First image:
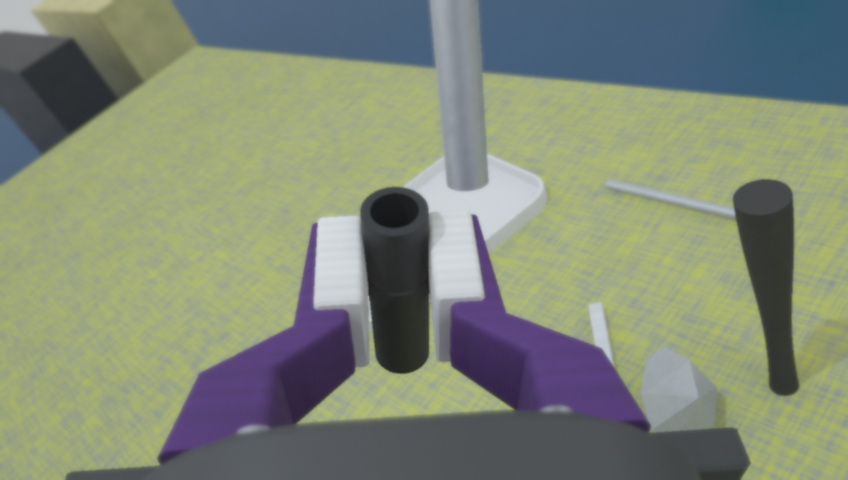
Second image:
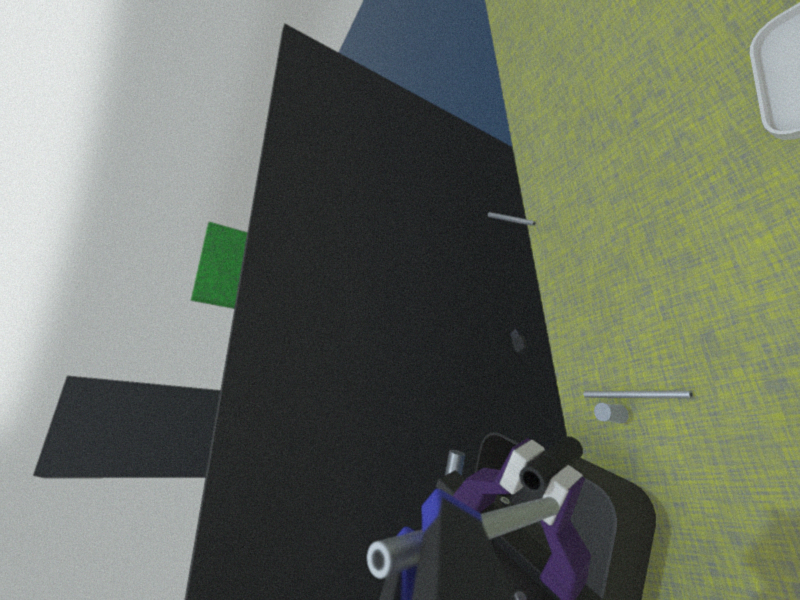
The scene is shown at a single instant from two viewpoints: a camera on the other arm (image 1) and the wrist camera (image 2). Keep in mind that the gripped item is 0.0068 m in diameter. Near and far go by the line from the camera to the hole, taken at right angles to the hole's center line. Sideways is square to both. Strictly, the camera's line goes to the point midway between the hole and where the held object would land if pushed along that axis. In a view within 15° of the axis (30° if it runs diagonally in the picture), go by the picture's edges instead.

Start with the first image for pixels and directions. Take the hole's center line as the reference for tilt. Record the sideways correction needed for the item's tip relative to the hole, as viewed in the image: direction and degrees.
Left, 5°

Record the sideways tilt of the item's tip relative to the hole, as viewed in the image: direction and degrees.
Right, 5°

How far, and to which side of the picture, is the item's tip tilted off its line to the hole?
5° to the right

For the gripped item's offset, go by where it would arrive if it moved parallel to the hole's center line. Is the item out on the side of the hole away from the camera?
Yes

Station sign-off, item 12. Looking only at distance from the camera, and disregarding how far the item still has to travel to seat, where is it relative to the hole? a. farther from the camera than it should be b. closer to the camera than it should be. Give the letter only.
a

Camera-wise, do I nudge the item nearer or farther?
nearer

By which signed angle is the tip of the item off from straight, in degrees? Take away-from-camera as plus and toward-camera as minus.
-19°

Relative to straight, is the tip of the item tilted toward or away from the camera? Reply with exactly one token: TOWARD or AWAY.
TOWARD

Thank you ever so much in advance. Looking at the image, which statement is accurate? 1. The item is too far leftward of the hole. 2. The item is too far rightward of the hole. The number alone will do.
2
